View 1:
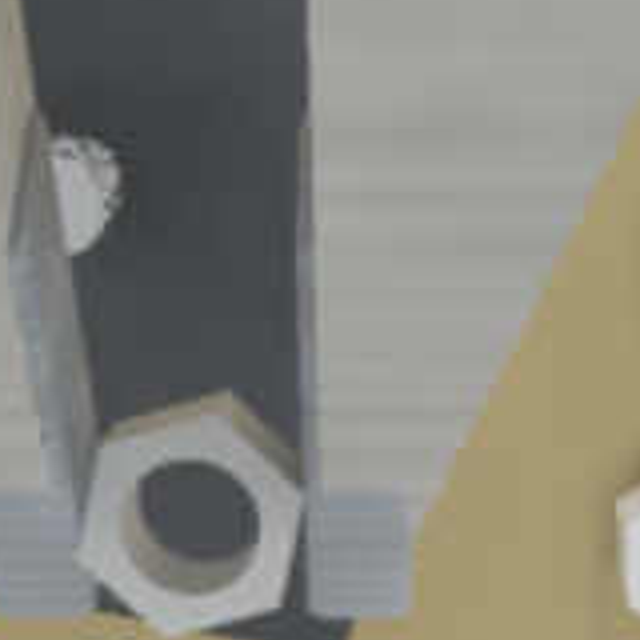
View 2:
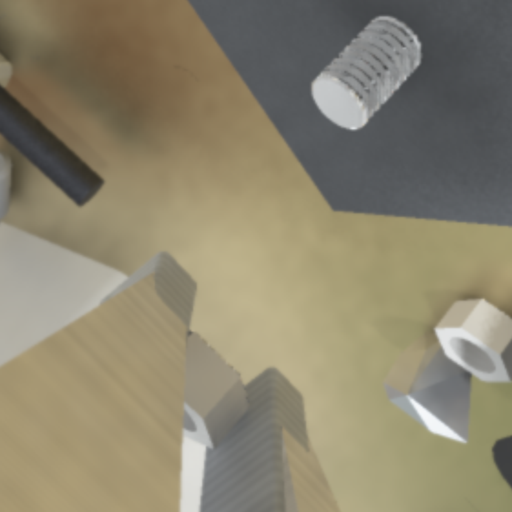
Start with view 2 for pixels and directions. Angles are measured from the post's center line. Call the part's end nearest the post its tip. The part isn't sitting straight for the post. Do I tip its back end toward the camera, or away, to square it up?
Away
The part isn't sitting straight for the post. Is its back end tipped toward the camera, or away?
Toward
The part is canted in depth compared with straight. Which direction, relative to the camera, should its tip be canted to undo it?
Toward the camera
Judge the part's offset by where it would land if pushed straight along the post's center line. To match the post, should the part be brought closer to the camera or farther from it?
Closer
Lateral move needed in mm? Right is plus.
-9.3 mm
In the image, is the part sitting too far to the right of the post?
Yes
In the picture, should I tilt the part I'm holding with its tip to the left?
Yes
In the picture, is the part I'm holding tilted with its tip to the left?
No
